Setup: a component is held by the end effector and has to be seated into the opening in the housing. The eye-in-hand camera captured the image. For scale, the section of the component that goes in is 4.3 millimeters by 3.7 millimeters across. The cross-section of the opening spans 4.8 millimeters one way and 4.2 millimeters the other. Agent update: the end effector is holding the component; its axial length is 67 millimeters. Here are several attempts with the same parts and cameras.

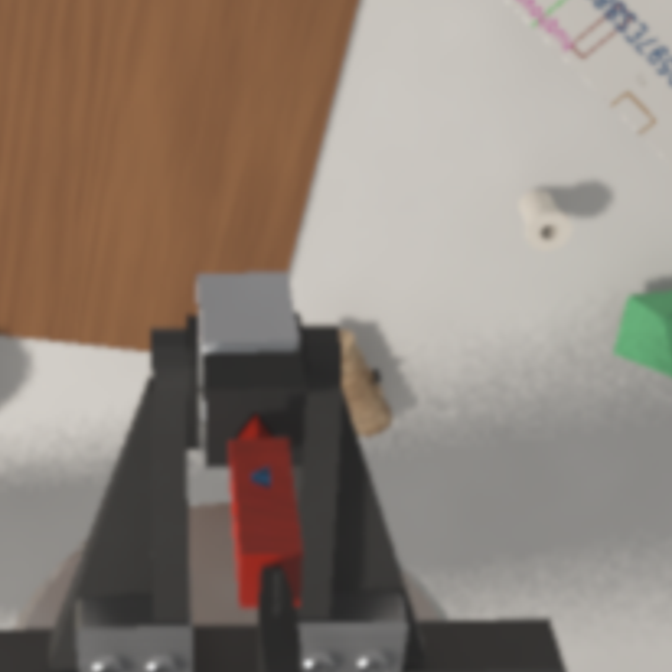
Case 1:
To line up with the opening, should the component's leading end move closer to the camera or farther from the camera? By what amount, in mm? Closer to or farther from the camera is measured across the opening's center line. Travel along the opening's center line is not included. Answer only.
0.1 mm closer
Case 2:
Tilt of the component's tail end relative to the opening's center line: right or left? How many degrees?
0.1° left

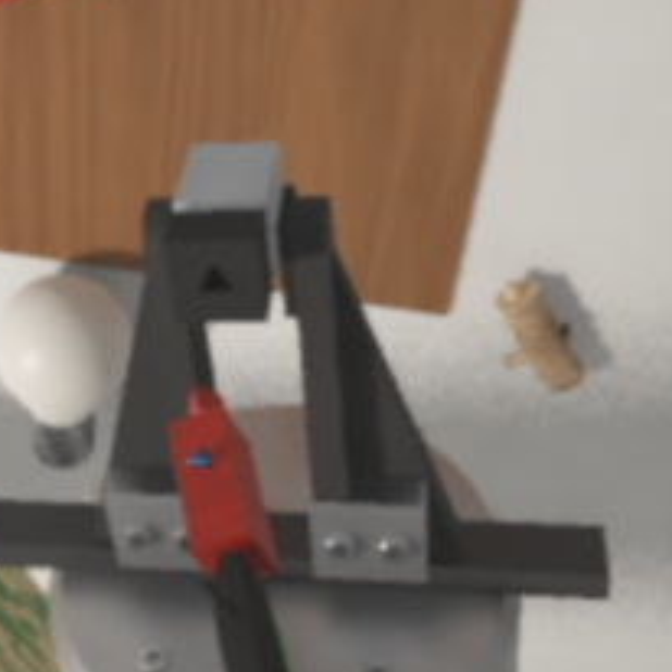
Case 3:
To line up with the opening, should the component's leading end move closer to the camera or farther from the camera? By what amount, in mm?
4.5 mm closer
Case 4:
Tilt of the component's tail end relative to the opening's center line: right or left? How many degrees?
18.4° right
